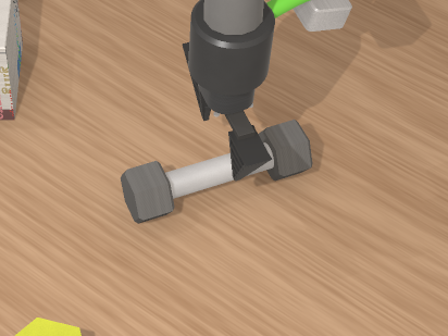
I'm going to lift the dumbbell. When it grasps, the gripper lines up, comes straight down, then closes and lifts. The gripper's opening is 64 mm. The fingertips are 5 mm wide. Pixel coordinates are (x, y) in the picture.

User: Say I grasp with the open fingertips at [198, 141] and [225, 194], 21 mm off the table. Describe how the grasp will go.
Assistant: It's held firmly, and lifts cleanly.
